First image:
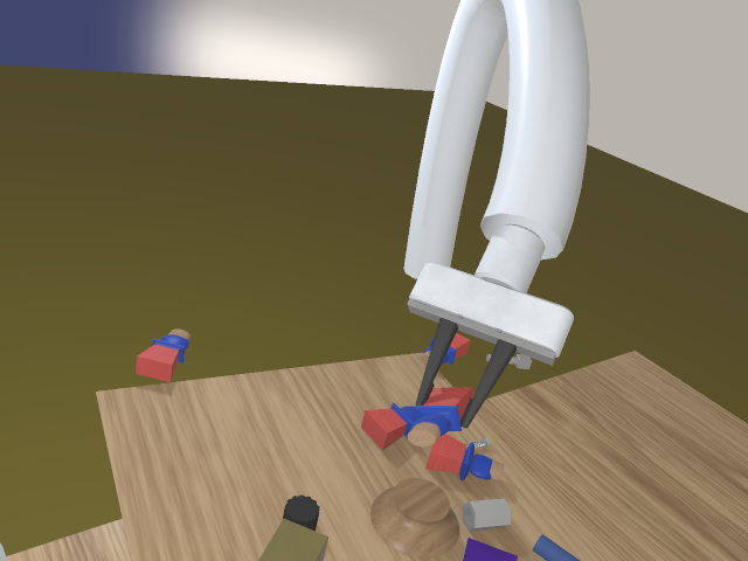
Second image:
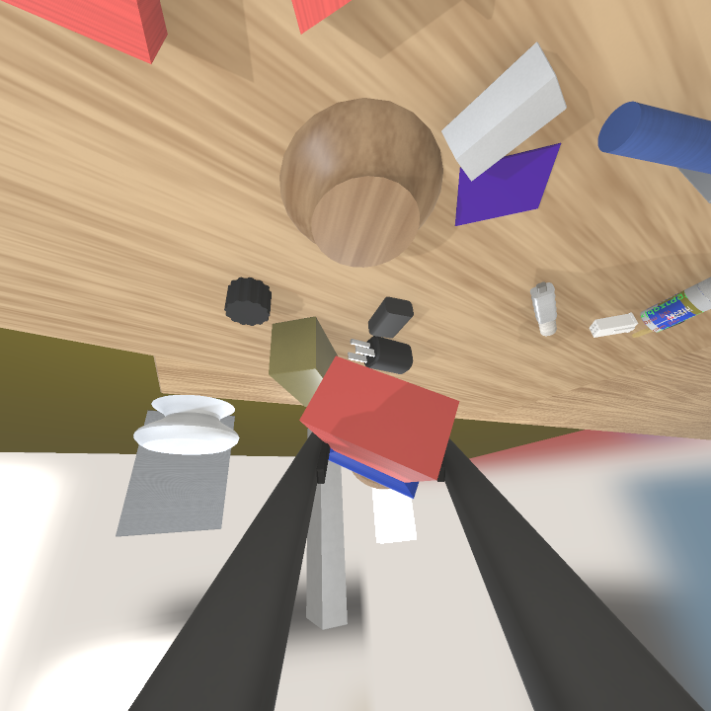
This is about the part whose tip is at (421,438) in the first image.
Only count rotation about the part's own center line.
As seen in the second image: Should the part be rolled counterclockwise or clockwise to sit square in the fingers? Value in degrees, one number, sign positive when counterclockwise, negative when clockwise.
24.6

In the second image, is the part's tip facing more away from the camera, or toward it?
Away

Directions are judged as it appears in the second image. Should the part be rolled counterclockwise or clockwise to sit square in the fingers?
Counterclockwise
